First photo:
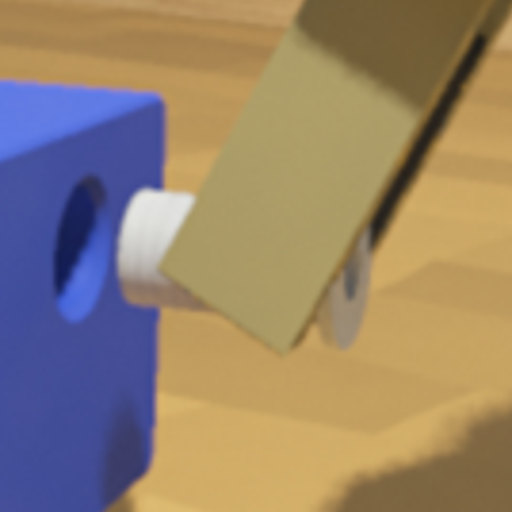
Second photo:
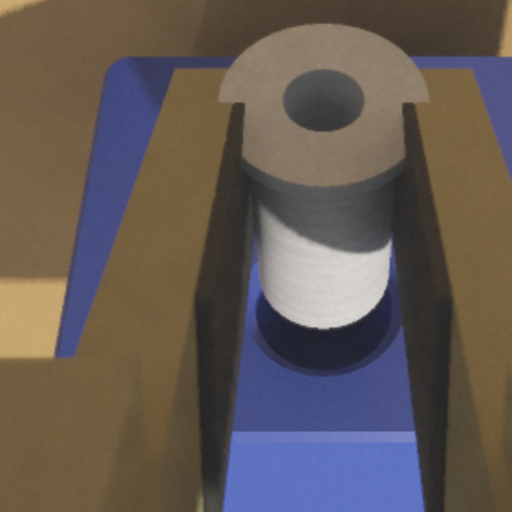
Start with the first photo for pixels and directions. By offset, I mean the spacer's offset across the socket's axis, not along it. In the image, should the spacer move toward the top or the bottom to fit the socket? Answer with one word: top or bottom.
bottom
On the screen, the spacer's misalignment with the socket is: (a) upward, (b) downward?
(a) upward
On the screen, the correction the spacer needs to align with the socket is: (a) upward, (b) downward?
(b) downward
